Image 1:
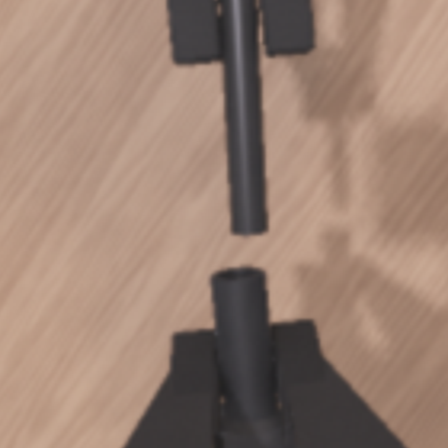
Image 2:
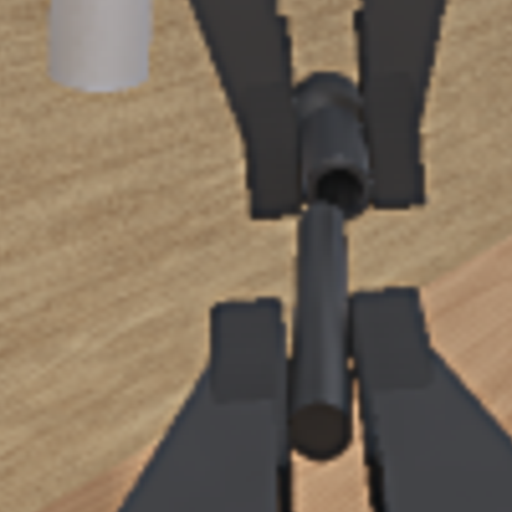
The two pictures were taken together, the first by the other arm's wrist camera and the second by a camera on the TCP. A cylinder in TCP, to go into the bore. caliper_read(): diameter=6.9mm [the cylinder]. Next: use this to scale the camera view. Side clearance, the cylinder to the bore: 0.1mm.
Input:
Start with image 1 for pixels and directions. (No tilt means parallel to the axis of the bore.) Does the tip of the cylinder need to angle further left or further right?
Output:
Further right
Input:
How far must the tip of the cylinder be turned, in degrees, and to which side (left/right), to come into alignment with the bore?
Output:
2 degrees, right
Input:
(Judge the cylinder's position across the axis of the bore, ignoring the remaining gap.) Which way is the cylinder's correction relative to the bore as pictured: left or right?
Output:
Left
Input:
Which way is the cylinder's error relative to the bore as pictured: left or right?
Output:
Right
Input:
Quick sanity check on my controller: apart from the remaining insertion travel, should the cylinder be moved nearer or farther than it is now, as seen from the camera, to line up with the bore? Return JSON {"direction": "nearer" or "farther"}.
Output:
{"direction": "nearer"}
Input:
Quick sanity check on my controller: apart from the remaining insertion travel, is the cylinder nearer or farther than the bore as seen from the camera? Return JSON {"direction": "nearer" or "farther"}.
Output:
{"direction": "farther"}
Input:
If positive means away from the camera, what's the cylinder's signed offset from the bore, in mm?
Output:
+2.4 mm
